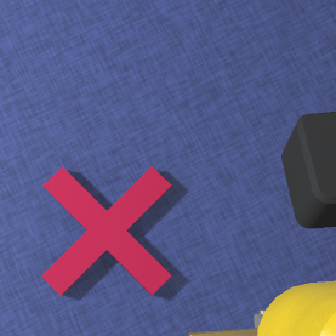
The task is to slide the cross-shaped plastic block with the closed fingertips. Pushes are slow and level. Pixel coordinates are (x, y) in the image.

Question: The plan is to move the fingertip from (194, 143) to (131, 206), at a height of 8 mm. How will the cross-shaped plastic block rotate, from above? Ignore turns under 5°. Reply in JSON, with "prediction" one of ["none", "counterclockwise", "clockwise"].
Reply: {"prediction": "none"}
